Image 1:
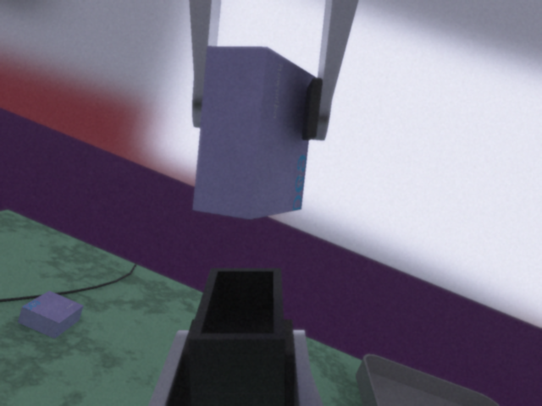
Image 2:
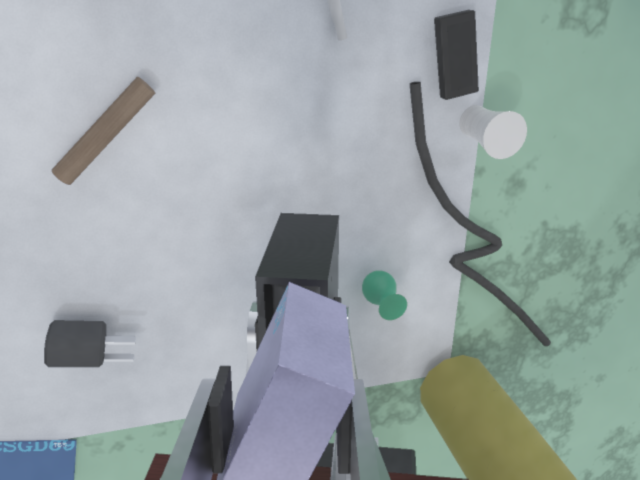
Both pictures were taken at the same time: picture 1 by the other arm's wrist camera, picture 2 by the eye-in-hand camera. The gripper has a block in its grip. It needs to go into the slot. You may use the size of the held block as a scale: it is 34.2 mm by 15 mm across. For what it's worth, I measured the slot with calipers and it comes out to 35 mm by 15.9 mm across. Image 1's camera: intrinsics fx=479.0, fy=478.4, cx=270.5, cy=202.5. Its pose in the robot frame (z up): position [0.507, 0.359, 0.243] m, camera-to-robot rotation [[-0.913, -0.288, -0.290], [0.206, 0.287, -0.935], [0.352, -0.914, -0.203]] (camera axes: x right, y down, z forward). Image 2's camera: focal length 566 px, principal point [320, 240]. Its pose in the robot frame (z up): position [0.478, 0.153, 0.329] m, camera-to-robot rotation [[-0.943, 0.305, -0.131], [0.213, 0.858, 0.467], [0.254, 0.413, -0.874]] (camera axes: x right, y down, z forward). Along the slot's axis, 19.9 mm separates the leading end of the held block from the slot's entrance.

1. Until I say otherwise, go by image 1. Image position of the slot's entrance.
[242, 297]
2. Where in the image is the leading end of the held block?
[252, 210]
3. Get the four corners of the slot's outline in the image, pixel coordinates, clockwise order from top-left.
[217, 271], [273, 271], [274, 333], [200, 333]
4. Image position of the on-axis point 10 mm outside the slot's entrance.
[241, 260]
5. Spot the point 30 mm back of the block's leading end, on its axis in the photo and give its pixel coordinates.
[264, 93]
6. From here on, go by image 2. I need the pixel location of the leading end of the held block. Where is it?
[290, 350]
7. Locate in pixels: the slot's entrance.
[292, 336]
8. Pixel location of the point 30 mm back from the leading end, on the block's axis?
[282, 425]
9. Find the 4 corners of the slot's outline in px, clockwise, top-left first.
[263, 283], [319, 286], [320, 384], [268, 381]
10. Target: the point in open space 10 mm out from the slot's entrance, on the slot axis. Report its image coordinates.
[287, 358]
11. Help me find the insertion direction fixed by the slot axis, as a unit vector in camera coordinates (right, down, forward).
[0.10, -0.45, 0.89]
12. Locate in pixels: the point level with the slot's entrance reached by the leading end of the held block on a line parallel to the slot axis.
[300, 306]
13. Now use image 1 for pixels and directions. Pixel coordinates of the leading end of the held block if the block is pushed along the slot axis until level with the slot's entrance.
[253, 280]
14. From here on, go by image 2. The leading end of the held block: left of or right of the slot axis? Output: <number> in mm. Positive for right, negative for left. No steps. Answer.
+0.2
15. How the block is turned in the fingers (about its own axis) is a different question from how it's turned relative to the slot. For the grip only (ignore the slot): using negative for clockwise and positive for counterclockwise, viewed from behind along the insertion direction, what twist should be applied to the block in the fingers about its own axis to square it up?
24°
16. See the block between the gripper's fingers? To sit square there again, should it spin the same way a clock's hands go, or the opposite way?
It should spin the opposite way to a clock's hands, by 24°.
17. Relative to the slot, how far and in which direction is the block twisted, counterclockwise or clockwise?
It's twisted 24° clockwise.
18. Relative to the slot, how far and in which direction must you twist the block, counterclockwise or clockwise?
Twist it 24° counterclockwise.
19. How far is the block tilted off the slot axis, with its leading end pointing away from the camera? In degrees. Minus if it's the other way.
+10
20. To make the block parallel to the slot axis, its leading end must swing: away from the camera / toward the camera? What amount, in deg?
Toward, 10 degrees
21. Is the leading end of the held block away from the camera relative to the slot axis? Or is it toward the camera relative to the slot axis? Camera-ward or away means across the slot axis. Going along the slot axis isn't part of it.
Toward
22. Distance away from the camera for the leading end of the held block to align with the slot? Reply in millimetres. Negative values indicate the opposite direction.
+10.9
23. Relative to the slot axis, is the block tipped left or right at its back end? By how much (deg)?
Right, 4 degrees
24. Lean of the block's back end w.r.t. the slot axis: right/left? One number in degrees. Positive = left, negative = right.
-4
